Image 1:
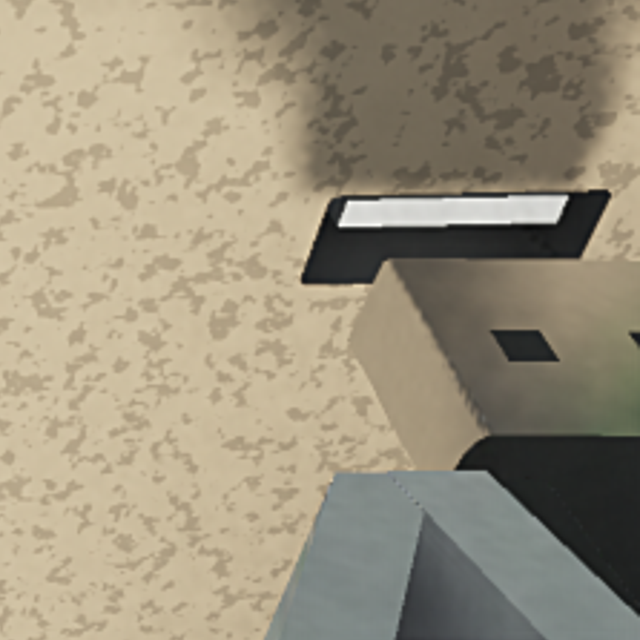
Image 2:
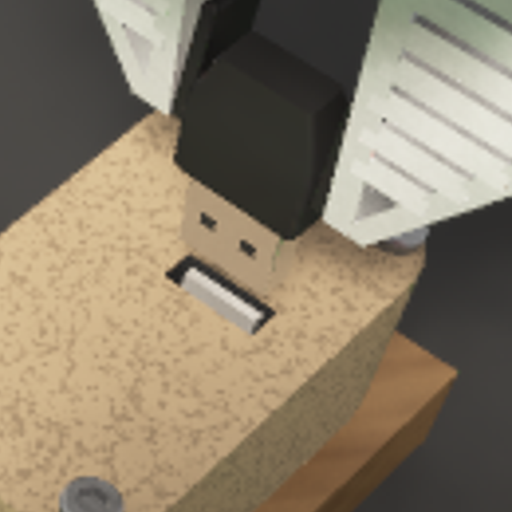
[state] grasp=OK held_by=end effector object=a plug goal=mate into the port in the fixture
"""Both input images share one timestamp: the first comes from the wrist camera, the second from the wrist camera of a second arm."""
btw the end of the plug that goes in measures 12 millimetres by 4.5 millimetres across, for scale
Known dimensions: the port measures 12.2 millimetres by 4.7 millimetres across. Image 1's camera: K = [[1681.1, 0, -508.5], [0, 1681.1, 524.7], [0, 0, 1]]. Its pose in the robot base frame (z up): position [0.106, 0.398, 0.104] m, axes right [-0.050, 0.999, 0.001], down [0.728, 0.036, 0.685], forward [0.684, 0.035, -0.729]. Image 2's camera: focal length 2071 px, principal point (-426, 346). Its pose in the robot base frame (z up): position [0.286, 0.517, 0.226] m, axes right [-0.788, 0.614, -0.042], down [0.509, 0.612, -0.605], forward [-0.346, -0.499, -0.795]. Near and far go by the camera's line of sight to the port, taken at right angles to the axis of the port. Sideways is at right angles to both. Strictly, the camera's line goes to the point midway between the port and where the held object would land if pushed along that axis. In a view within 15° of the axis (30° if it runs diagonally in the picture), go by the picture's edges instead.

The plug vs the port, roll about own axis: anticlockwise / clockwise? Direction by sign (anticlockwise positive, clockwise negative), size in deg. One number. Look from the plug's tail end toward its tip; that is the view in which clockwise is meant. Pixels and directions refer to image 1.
-1

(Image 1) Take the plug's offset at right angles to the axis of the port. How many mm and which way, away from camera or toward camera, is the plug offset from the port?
0.8 mm toward the camera.

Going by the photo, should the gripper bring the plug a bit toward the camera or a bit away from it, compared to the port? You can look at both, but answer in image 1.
A bit away from the camera, 0.8 mm.

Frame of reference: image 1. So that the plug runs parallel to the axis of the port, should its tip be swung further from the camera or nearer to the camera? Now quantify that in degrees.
1° further

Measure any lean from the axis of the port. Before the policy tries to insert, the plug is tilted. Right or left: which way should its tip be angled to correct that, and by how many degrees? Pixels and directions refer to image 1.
Left, 3 degrees

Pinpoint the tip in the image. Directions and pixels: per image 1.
(508, 299)

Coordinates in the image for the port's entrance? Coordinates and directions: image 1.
(452, 238)

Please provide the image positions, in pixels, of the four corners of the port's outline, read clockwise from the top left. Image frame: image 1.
(330, 195), (615, 189), (570, 280), (297, 286)

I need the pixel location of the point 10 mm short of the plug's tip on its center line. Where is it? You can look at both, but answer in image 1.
(616, 467)

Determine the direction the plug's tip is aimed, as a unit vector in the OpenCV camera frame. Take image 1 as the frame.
[0.02, -0.72, 0.70]

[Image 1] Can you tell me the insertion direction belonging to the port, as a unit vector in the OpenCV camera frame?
[0.00, -0.68, 0.73]

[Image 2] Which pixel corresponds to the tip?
(232, 256)

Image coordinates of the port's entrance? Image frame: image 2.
(220, 293)

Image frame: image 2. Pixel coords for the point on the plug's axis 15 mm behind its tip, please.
(256, 167)

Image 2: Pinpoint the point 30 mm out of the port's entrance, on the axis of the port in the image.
(281, 108)

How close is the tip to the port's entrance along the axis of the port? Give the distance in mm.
5.6 mm

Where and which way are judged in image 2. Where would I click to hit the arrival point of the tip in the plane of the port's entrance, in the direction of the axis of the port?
(221, 288)

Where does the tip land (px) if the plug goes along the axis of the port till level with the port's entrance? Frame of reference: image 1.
(451, 224)
